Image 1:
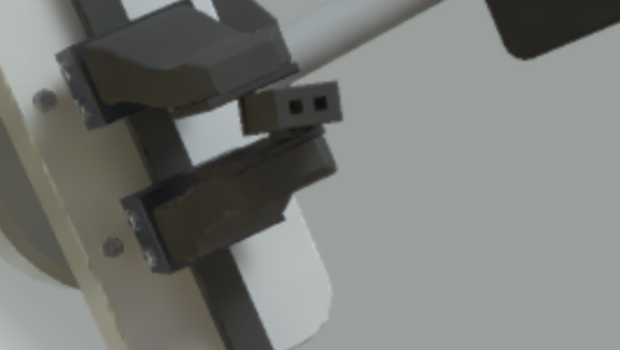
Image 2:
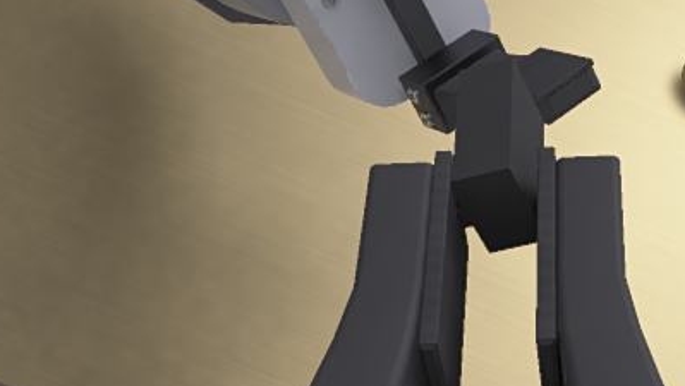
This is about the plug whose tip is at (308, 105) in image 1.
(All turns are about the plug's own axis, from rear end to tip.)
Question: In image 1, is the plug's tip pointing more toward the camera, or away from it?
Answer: Toward

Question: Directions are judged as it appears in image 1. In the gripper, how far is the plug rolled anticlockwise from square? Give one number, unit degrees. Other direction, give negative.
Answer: -16
